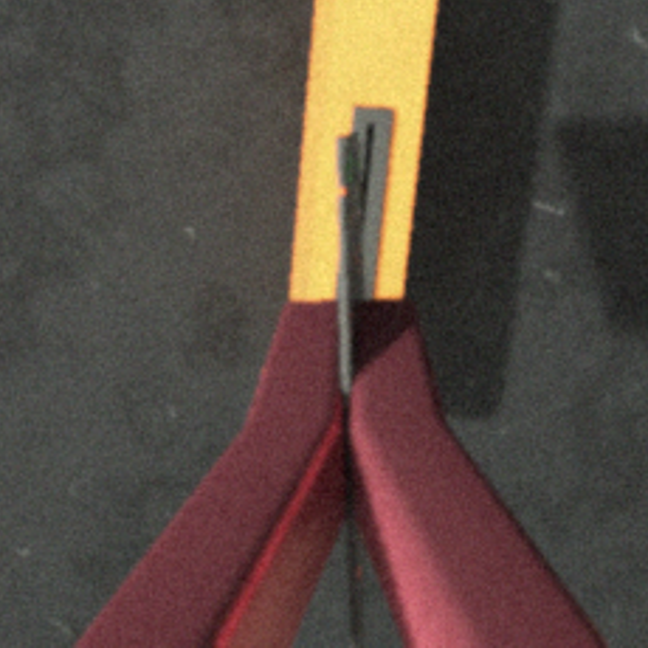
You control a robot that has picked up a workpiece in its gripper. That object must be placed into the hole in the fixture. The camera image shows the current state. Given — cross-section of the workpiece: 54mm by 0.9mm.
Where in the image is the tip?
(361,276)
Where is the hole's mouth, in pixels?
(360,240)
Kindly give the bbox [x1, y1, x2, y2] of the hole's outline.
[345, 127, 375, 346]
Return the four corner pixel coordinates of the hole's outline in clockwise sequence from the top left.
(368,127), (375,128), (352,346), (345,346)
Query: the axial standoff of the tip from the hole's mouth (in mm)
28.4 mm
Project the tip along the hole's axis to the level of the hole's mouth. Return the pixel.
(346,208)
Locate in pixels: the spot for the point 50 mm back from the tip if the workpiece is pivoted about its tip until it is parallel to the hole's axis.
(404,466)
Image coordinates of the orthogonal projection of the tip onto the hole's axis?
(377,312)
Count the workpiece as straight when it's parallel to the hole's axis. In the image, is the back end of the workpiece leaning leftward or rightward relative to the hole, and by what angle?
Leftward, 3°
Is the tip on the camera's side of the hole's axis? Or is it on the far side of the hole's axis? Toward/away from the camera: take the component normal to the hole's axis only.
Camera's side
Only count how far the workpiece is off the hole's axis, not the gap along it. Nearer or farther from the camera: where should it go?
farther
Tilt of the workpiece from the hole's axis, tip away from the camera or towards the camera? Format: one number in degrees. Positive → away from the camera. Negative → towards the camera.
+23
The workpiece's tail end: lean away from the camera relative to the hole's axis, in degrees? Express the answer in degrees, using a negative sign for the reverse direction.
-23
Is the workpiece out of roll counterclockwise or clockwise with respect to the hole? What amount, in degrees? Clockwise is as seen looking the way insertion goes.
Counterclockwise, 6°
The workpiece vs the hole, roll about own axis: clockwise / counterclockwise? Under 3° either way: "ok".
Counterclockwise
